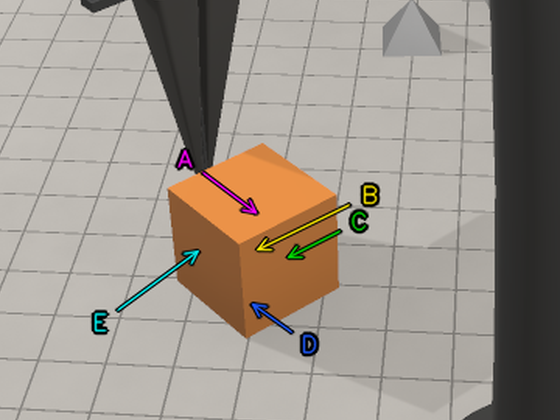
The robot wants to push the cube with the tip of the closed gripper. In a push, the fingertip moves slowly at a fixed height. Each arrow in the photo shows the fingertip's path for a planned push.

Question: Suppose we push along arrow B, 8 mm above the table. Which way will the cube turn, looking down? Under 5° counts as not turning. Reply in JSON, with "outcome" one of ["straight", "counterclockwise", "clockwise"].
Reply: {"outcome": "counterclockwise"}
